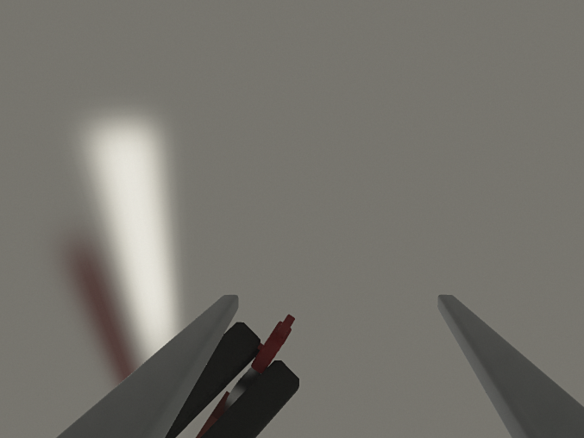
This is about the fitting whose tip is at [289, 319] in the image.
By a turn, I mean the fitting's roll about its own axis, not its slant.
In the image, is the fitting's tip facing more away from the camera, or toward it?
toward
